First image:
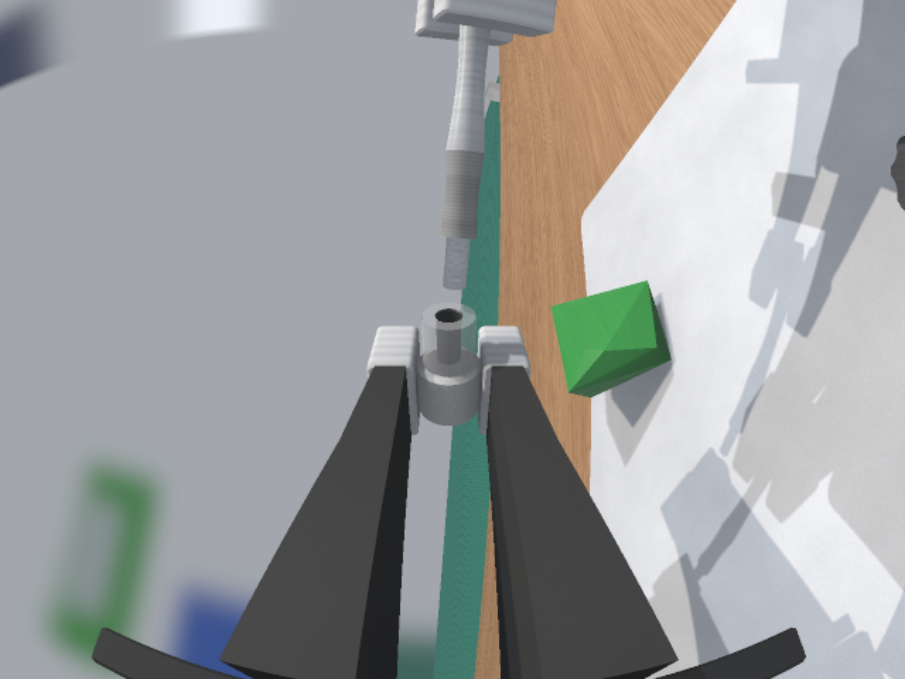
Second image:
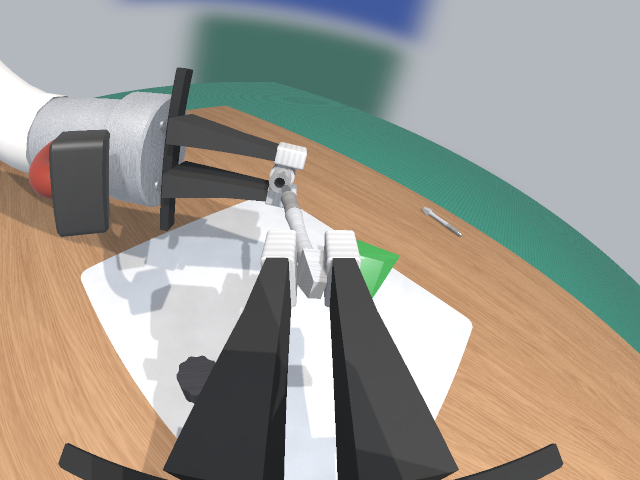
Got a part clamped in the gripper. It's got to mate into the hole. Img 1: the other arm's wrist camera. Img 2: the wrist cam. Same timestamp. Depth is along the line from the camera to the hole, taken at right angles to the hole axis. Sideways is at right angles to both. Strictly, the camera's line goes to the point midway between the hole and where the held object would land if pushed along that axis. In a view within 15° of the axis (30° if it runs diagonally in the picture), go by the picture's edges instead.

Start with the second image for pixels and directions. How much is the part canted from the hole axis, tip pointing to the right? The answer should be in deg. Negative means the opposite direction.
-14
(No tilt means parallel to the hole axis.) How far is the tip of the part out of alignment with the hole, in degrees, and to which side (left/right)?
14 degrees, left
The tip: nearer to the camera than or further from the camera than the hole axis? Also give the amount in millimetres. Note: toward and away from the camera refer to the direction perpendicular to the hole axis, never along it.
1 mm further
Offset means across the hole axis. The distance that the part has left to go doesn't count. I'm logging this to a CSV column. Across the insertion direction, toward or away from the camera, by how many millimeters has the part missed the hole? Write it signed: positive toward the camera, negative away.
-1
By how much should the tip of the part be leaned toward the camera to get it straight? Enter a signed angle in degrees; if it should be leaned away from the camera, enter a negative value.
-3°
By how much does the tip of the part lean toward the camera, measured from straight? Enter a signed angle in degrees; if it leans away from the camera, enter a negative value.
3°
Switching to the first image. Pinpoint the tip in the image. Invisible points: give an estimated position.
(454, 287)
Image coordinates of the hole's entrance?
(448, 315)
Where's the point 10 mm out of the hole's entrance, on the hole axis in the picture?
(448, 267)
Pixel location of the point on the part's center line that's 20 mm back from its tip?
(462, 184)
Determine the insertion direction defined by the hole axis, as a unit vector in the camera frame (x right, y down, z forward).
[0.00, 0.82, 0.58]
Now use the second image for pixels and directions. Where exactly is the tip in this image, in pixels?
(285, 189)
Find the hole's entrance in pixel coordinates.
(279, 182)
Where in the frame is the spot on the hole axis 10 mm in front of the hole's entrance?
(277, 188)
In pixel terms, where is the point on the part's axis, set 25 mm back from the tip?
(293, 214)
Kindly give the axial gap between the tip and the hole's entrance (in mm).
4
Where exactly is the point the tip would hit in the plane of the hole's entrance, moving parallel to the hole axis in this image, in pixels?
(286, 186)
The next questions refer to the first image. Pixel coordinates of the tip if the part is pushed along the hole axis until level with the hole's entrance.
(454, 305)
